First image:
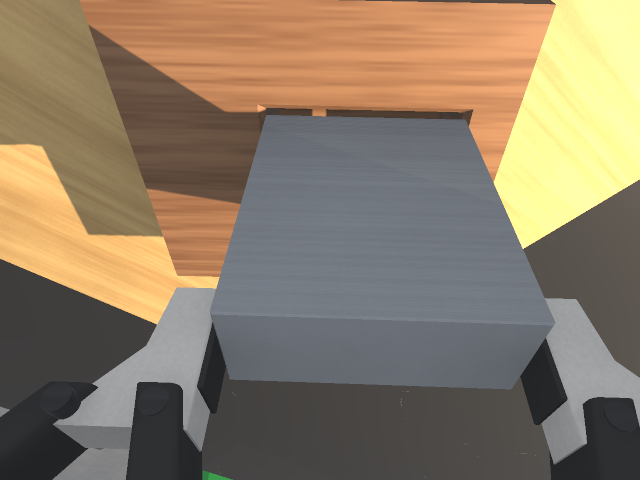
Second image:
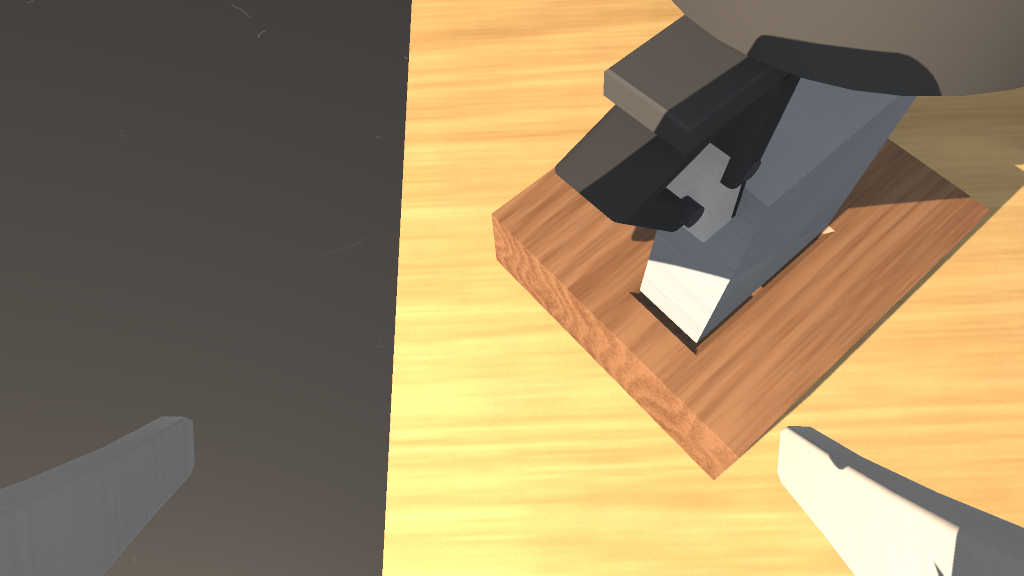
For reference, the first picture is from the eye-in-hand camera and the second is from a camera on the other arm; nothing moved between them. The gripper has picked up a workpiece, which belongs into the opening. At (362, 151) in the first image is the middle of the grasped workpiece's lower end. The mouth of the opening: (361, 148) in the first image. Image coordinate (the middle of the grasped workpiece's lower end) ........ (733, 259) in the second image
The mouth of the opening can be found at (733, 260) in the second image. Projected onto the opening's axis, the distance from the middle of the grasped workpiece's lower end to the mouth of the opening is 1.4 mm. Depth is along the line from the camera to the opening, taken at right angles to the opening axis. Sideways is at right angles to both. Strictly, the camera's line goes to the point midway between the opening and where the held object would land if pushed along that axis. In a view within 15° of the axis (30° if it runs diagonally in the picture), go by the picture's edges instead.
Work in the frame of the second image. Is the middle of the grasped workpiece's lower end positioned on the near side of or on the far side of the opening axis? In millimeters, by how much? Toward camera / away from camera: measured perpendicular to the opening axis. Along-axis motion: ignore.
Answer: 0 mm

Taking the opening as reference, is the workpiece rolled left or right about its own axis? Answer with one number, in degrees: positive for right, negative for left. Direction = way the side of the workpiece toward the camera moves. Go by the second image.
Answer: 0
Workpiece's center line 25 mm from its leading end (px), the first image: (365, 200)
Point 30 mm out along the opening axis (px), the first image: (365, 208)
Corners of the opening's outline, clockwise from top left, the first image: (264, 110), (464, 115), (447, 181), (271, 177)
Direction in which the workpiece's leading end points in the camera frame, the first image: [0.03, -0.69, 0.72]
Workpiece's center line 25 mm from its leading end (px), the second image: (756, 215)
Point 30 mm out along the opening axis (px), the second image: (760, 207)
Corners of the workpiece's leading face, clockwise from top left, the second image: (639, 290), (767, 183), (824, 228), (696, 343)
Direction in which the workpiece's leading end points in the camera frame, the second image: [0.03, 0.45, 0.89]
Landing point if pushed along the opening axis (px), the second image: (732, 261)
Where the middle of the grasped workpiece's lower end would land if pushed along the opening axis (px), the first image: (362, 148)
